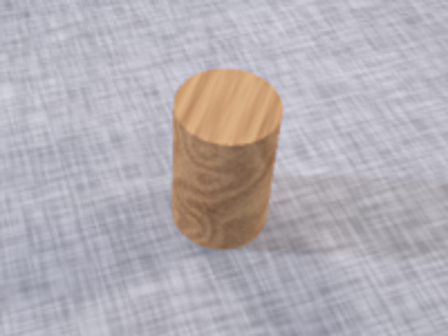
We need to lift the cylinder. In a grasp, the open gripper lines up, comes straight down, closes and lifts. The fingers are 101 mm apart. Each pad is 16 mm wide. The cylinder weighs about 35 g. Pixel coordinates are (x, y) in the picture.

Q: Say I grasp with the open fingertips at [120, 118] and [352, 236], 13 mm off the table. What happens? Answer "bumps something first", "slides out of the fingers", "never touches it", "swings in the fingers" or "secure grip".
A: secure grip
